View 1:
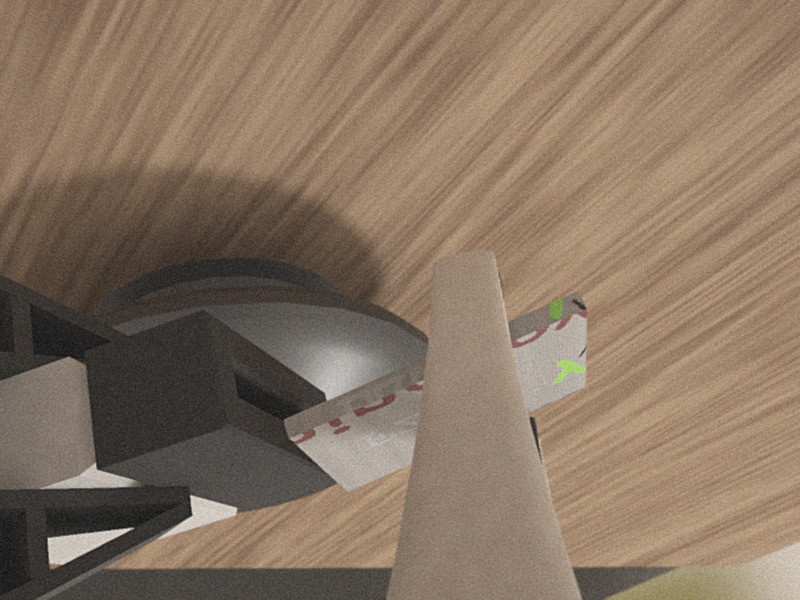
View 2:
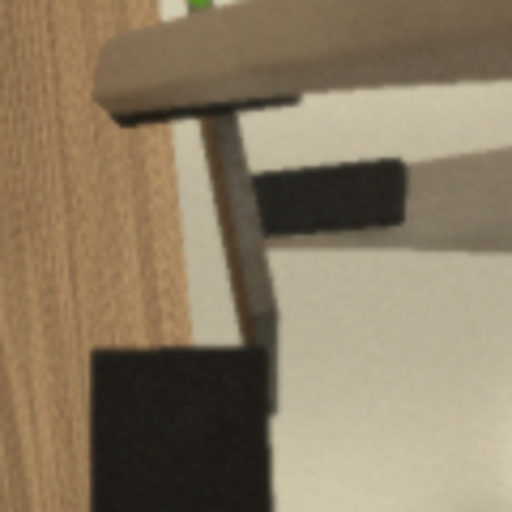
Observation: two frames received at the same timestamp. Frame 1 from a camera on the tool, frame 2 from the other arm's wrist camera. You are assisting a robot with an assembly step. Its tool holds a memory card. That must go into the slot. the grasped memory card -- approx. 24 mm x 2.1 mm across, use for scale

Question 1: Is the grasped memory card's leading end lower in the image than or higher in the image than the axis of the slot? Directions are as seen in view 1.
lower
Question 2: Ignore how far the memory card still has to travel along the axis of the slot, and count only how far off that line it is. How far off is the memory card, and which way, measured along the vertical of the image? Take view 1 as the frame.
6.9 mm toward the bottom
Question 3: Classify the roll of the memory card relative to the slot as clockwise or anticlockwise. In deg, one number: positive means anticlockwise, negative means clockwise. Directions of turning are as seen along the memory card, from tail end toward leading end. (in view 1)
-3
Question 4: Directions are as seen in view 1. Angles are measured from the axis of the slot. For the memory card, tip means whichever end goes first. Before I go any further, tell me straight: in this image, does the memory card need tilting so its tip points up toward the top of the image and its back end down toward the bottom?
Yes
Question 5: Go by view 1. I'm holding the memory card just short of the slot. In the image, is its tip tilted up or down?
Down
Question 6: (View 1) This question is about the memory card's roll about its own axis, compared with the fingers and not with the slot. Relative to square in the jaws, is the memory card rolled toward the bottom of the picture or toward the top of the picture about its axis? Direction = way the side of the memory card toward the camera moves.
down
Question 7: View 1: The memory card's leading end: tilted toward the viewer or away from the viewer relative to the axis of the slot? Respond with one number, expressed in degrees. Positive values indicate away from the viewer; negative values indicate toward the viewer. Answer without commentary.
-8
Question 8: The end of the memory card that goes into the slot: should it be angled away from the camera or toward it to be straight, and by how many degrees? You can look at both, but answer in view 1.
Away from the camera, 8°
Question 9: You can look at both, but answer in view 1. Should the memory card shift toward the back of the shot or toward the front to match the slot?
Toward the back
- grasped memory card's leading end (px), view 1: (317, 460)
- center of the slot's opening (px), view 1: (285, 405)
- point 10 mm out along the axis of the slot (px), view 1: (366, 379)
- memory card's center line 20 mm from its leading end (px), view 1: (483, 387)
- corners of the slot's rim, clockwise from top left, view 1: (234, 362), (320, 415), (325, 440), (239, 393)
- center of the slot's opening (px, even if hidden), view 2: (179, 402)
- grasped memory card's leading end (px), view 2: (266, 370)
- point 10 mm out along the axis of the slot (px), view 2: (177, 285)
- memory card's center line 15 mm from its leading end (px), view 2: (234, 210)
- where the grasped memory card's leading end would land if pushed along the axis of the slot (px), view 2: (268, 400)
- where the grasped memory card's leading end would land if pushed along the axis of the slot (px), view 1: (297, 466)
